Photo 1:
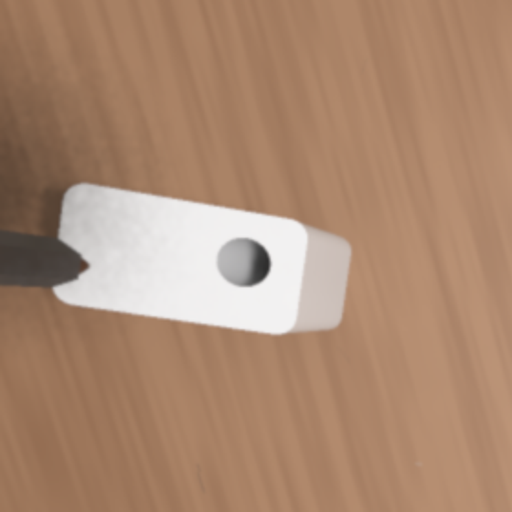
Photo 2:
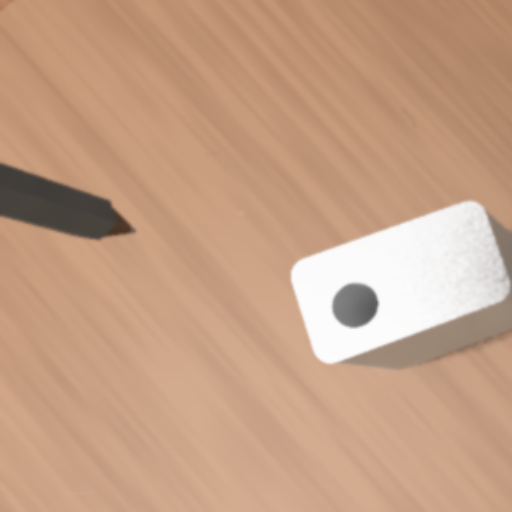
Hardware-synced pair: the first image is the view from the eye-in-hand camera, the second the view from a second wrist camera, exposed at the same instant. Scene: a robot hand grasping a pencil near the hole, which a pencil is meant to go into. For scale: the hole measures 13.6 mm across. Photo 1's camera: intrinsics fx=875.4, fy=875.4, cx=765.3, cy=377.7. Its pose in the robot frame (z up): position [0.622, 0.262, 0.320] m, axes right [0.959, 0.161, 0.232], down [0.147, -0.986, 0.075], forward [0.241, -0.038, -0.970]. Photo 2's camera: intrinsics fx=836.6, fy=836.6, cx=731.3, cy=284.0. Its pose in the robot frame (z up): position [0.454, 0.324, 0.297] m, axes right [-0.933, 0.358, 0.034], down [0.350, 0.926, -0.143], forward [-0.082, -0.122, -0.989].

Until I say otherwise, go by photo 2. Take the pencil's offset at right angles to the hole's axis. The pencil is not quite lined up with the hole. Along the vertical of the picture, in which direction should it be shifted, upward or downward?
Downward

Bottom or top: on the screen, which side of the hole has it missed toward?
top

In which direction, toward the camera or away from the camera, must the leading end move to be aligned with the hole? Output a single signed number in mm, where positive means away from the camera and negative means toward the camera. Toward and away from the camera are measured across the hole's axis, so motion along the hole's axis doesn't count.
-5.6

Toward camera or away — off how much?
5.6 mm away from the camera.
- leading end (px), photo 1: (88, 266)
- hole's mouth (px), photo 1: (243, 262)
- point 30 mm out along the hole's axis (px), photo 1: (200, 255)
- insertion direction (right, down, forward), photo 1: [-0.23, -0.07, 0.97]
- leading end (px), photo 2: (134, 231)
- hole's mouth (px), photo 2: (355, 305)
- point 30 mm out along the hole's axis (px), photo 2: (306, 291)
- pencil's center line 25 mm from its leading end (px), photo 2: (26, 198)
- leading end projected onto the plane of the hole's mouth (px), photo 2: (338, 293)
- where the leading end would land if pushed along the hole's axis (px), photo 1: (255, 282)
